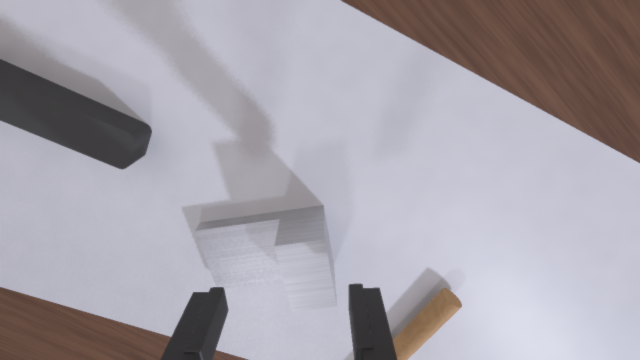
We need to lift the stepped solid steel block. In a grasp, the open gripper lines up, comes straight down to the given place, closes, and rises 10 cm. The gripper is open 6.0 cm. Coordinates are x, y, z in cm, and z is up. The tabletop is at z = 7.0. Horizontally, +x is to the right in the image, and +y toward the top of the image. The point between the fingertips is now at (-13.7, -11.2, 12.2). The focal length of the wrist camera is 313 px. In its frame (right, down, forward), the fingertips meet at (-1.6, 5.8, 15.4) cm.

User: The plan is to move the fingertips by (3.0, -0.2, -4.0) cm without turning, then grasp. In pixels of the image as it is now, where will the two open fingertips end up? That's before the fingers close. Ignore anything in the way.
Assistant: (293, 251) and (391, 249)

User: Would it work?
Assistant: No.

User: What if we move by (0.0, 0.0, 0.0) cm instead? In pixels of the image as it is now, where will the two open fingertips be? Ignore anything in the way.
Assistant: (226, 298) and (348, 295)
